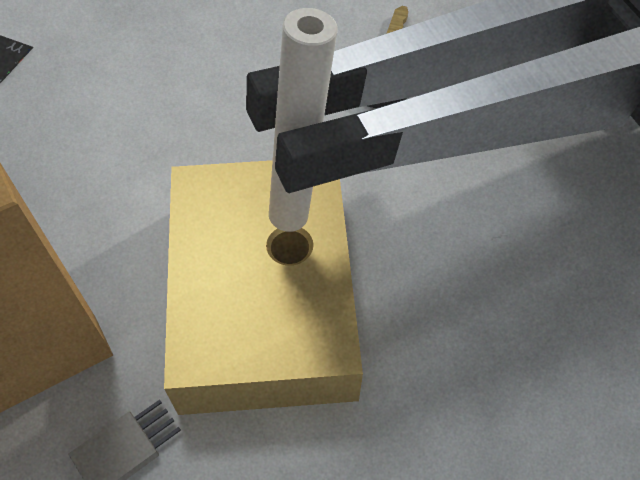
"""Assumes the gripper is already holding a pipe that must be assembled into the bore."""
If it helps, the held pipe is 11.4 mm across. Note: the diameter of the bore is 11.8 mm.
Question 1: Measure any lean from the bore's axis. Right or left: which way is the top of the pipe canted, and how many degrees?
Right, 6 degrees
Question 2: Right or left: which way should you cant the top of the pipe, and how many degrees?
Left, 6 degrees
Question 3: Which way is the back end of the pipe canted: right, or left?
It's canted right.
